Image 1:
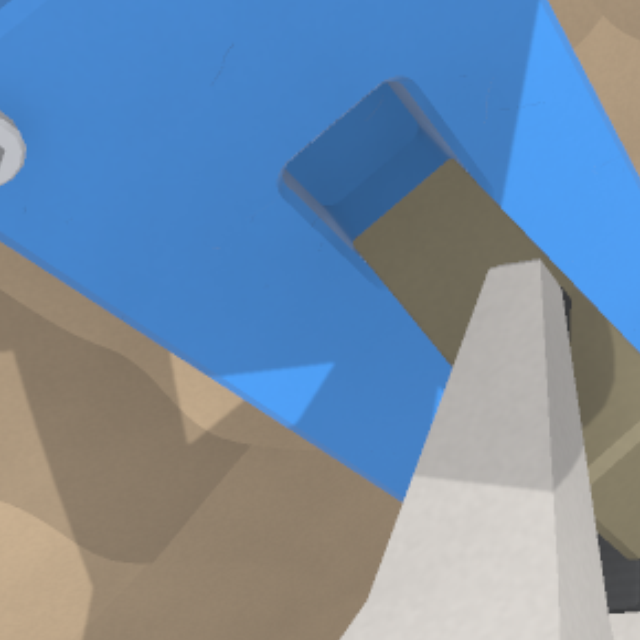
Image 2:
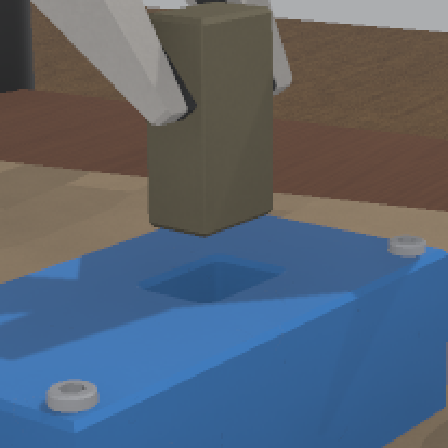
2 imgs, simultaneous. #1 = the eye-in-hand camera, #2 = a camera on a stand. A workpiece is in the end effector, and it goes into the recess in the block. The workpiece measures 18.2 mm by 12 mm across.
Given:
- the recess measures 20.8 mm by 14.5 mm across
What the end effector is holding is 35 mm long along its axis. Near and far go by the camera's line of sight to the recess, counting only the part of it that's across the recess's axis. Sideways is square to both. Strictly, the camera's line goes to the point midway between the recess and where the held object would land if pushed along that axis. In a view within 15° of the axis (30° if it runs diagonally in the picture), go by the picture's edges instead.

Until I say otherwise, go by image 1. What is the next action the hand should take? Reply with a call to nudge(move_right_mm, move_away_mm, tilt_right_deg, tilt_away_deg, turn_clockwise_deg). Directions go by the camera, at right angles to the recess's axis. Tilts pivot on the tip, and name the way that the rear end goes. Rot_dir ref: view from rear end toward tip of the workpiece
nudge(0.0, 0.0, 0, 0, 0)
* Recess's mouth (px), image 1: [394, 191]
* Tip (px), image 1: [442, 246]
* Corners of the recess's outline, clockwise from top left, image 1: [279, 179], [399, 78], [491, 201], [390, 288]
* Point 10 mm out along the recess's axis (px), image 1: [444, 248]
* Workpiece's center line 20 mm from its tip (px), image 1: [557, 376]
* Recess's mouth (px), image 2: [212, 277]
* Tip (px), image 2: [211, 220]
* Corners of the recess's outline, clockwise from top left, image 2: [137, 285], [217, 254], [285, 269], [207, 302]
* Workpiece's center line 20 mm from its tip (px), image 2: [210, 100]
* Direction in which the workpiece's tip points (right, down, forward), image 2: [-0.01, 0.97, 0.24]
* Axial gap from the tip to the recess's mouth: 9.7 mm
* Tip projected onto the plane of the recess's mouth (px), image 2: [212, 277]
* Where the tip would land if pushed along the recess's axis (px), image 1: [394, 191]
